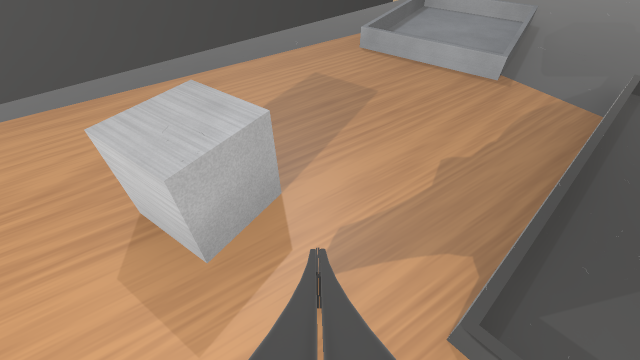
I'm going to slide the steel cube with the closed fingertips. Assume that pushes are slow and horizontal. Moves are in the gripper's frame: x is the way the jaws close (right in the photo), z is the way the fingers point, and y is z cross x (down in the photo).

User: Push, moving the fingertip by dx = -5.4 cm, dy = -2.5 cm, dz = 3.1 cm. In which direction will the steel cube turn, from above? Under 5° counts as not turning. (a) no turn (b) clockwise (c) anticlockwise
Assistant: a

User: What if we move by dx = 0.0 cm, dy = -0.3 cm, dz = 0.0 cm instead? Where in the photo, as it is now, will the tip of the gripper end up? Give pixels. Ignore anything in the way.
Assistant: (318, 257)

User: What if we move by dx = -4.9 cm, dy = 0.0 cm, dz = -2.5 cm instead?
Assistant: (199, 288)

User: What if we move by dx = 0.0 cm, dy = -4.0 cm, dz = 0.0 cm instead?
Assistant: (316, 182)
